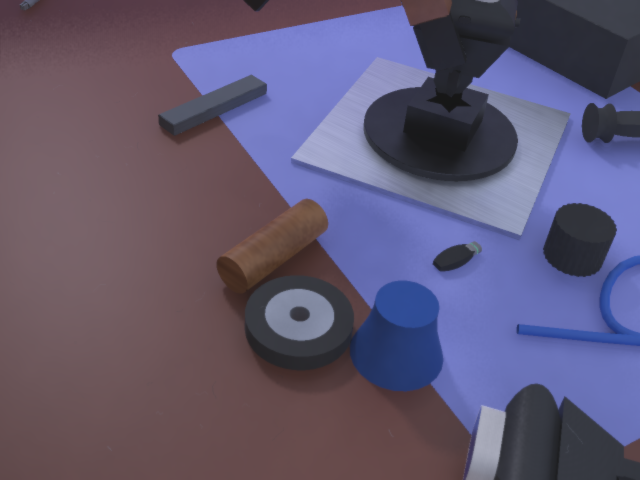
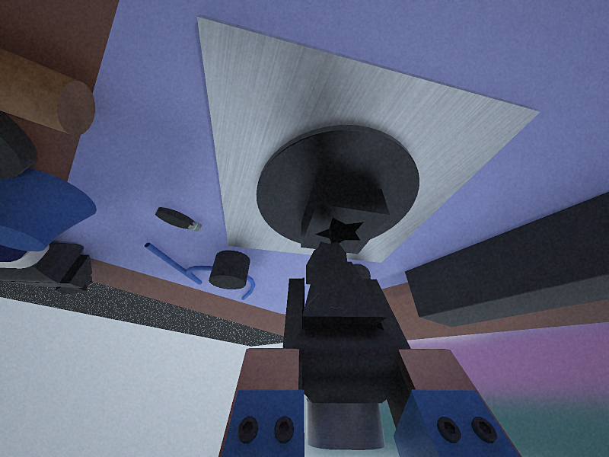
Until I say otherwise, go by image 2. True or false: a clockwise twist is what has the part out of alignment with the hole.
False
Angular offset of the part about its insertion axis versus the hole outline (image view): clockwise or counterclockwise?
counterclockwise
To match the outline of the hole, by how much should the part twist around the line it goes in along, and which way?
Clockwise, 11.1°.
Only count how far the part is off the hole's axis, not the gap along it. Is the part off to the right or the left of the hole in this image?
The left
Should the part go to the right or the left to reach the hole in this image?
The right
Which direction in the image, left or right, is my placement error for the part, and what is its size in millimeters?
Left, 8.5 mm
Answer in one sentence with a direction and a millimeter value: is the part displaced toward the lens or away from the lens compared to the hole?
It is displaced 3.0 mm toward the lens.
